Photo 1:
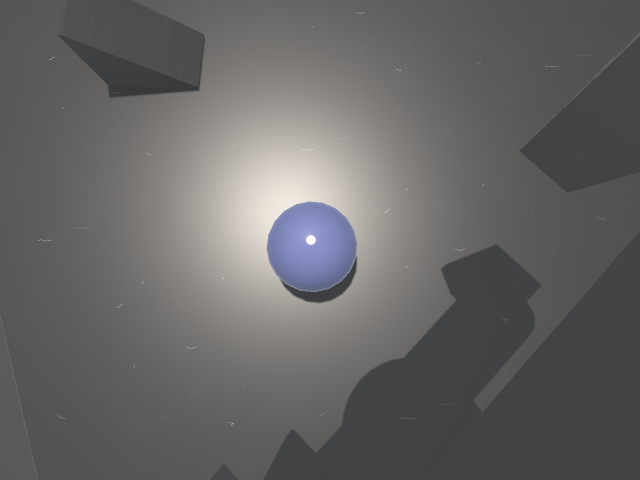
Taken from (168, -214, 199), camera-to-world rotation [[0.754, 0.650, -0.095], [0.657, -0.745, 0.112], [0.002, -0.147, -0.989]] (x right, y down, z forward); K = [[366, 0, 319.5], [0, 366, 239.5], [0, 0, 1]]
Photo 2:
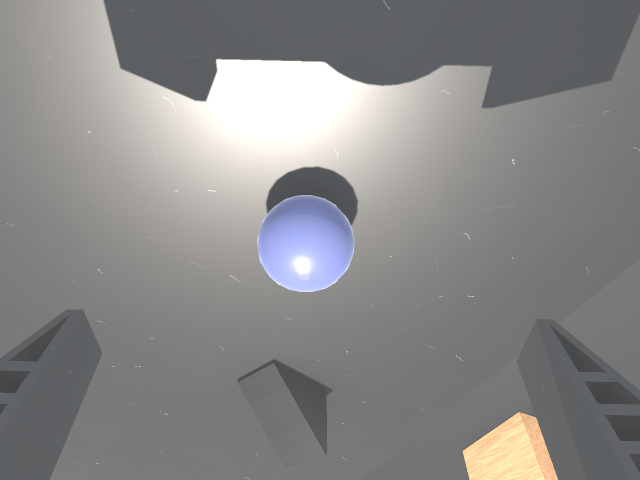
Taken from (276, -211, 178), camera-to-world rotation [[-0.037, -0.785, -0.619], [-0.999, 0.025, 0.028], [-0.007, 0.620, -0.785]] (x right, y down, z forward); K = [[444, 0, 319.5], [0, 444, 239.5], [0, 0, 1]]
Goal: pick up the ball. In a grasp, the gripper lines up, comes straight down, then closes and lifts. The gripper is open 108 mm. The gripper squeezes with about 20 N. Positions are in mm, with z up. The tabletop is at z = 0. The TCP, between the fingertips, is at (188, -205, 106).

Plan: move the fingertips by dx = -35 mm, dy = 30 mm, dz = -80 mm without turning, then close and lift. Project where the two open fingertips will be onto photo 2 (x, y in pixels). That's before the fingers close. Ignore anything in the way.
(129, 243) and (373, 249)

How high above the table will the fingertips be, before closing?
26 mm

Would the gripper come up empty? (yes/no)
no
